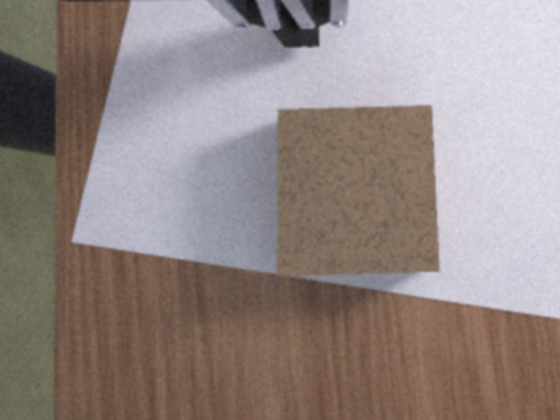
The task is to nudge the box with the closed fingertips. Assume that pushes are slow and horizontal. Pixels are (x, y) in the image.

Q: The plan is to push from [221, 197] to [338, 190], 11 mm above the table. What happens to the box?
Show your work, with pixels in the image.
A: In the image, it goes mostly right.
The center of mass is at [357, 189].
The push's line passes through the center of mass.
Pushing right, through the center of mass, slides it with almost no turn.
Answer: It slides along with almost no turn.
